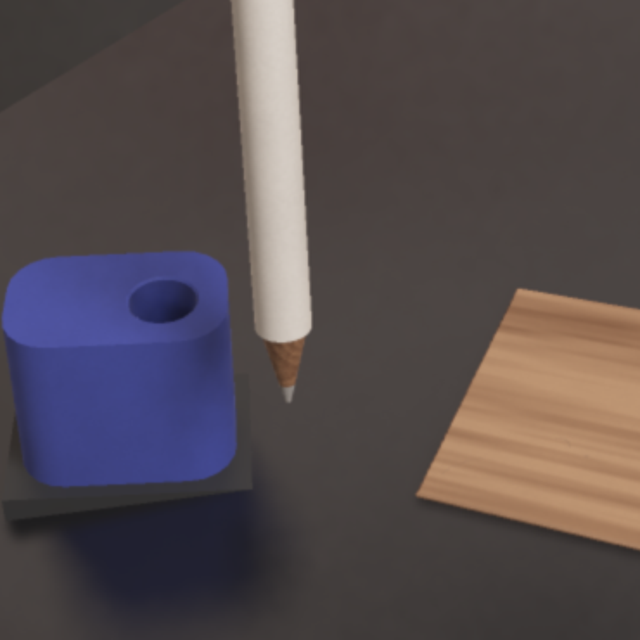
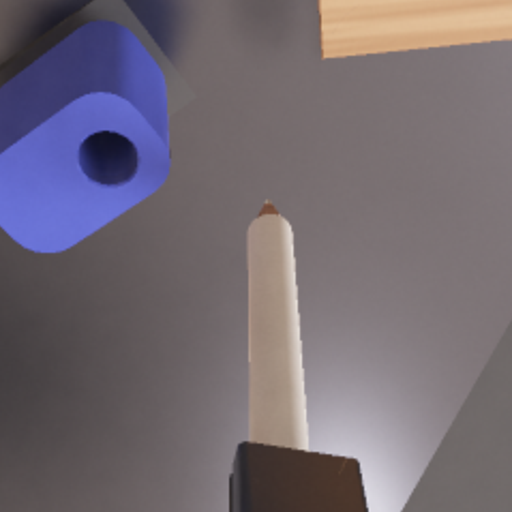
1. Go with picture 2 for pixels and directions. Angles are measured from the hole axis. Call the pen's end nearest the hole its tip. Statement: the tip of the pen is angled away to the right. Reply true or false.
true
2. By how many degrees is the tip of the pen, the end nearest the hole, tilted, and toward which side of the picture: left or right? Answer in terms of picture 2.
4° to the right
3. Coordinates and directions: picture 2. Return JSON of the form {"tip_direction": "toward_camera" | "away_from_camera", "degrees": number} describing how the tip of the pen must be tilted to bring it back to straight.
{"tip_direction": "toward_camera", "degrees": 5}
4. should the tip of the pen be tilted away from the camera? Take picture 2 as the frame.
no
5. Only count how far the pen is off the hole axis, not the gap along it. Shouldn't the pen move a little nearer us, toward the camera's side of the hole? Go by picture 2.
Yes
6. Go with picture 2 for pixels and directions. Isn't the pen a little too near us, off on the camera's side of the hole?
No
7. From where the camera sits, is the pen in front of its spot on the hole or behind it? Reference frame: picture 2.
behind
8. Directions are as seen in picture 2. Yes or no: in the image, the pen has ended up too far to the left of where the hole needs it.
No
